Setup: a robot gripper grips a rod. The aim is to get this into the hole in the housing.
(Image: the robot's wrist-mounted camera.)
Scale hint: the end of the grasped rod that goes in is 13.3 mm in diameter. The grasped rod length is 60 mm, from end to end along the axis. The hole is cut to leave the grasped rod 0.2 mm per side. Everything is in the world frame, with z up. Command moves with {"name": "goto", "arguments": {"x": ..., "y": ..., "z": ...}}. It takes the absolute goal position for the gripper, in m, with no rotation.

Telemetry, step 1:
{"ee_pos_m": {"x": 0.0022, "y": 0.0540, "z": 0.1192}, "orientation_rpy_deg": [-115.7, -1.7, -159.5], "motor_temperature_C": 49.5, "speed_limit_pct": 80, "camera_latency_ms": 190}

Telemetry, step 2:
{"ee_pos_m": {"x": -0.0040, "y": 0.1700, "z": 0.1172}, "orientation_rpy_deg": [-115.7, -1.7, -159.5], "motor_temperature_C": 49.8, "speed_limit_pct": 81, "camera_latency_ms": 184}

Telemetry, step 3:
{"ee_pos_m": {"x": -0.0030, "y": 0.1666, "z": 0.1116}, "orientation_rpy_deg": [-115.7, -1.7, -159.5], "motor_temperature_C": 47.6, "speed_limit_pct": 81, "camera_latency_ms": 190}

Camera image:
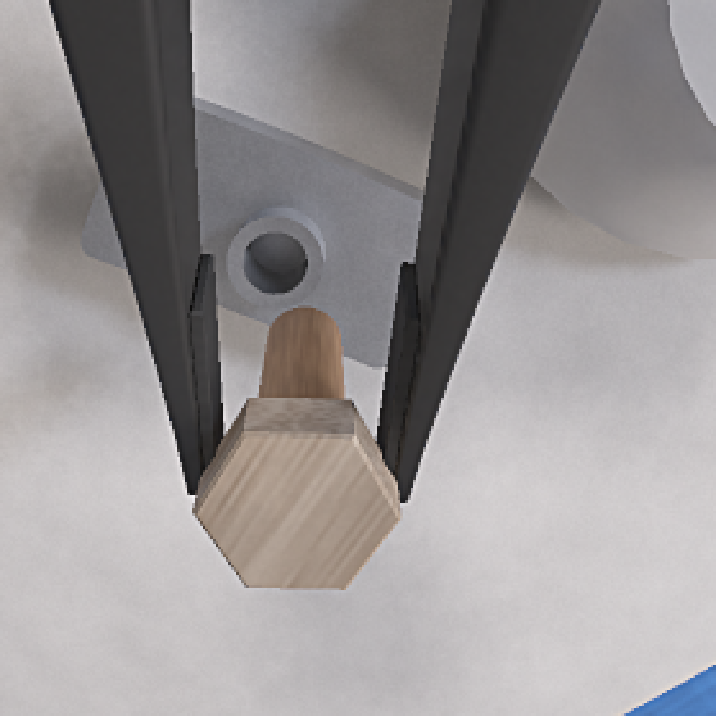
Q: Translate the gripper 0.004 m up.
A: {"name": "goto", "arguments": {"x": -0.0030, "y": 0.1666, "z": 0.1156}}
